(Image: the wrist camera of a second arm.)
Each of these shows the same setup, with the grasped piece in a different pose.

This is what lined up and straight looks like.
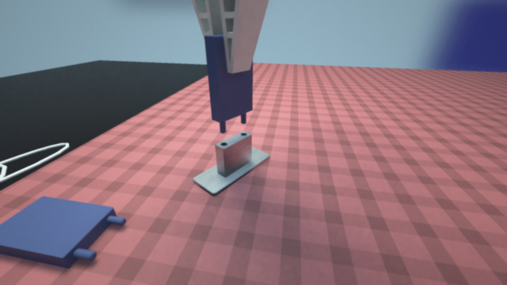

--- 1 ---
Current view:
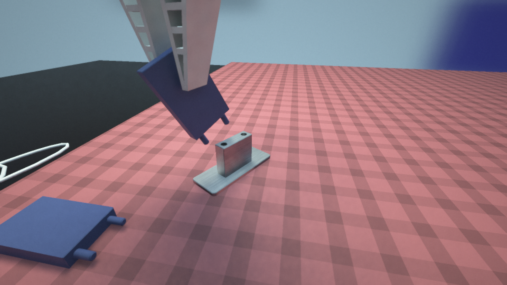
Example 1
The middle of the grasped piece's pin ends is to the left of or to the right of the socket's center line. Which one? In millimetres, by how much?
13.1 mm left

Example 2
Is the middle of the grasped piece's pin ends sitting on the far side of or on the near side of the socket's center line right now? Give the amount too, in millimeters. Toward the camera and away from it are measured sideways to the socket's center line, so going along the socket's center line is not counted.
2.6 mm to the near side

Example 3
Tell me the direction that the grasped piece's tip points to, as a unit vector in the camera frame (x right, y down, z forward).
[0.37, 0.66, 0.65]

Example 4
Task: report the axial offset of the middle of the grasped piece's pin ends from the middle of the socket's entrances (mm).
7.5

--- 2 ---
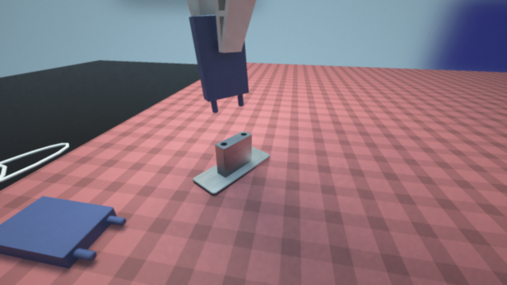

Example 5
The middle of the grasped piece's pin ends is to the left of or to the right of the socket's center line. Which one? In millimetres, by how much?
3.4 mm left

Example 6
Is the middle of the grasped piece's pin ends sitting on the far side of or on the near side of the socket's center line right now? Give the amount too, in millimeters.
11.1 mm to the far side

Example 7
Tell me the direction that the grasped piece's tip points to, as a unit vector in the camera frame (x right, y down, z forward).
[0.07, 0.88, 0.47]

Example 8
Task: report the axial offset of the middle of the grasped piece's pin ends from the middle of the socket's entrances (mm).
21.7
